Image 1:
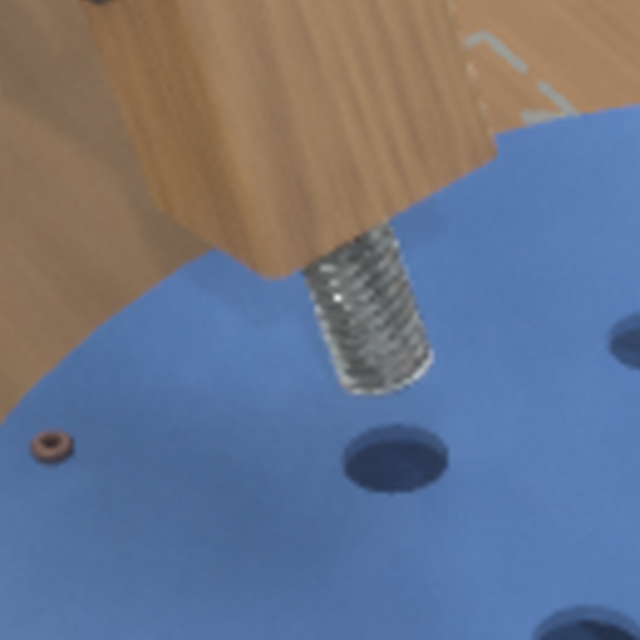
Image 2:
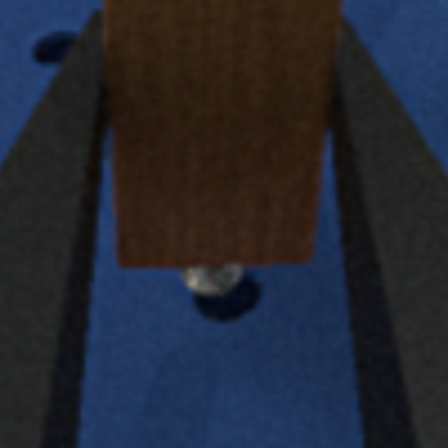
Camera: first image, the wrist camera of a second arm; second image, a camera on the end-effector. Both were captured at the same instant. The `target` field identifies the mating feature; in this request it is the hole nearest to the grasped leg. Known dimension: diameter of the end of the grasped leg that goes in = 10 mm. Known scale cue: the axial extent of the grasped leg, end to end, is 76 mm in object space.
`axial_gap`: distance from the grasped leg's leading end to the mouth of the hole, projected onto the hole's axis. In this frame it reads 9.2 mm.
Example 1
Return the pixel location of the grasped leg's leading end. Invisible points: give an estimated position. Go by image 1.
[387, 370]
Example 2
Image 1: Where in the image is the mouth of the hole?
[395, 458]
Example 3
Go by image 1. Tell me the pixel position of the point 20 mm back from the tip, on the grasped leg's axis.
[329, 200]
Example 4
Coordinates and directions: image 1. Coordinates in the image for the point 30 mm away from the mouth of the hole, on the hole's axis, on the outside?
[381, 213]
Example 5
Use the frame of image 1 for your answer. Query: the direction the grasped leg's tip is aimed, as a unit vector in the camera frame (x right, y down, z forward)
[0.28, 0.79, 0.55]
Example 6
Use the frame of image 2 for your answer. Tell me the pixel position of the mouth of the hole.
[227, 292]
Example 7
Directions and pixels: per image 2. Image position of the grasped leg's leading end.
[211, 266]
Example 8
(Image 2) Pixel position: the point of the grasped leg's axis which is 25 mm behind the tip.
[214, 171]
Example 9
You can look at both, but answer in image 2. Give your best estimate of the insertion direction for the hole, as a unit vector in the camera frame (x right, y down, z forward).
[0.09, 0.84, 0.54]
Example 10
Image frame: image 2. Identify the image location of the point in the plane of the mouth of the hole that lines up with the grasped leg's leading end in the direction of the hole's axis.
[219, 306]
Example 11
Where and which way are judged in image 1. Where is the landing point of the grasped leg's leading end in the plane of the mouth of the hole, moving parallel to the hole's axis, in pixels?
[391, 441]
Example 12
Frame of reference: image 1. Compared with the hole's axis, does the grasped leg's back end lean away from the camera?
yes
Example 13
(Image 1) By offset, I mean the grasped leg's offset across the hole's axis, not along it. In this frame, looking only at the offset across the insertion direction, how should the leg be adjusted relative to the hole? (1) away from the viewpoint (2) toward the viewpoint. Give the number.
2
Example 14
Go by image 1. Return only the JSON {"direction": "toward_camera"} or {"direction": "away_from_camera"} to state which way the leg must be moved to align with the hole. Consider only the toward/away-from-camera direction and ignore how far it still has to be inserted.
{"direction": "toward_camera"}
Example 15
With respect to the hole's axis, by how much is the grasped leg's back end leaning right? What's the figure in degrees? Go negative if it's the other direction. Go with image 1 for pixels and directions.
-13.1
